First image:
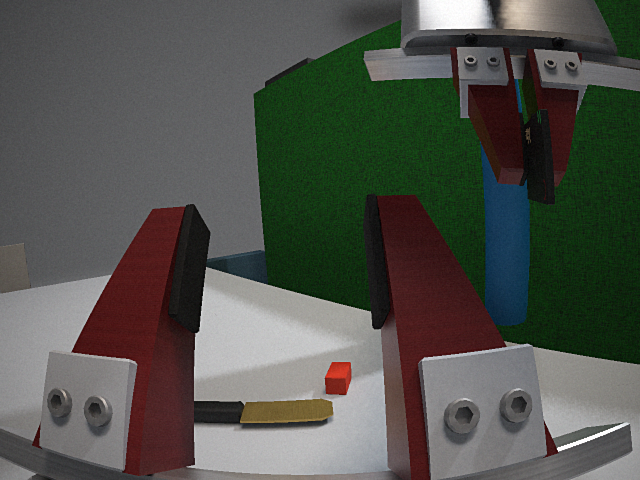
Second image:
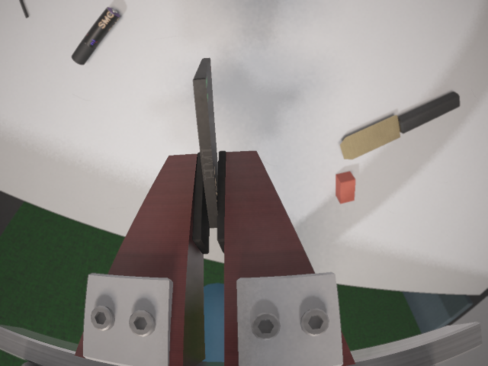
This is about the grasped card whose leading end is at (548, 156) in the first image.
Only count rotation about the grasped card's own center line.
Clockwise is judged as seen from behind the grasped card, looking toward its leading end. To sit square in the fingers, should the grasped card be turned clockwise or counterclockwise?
counterclockwise

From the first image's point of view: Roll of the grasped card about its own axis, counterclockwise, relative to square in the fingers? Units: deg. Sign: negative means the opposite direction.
4.4
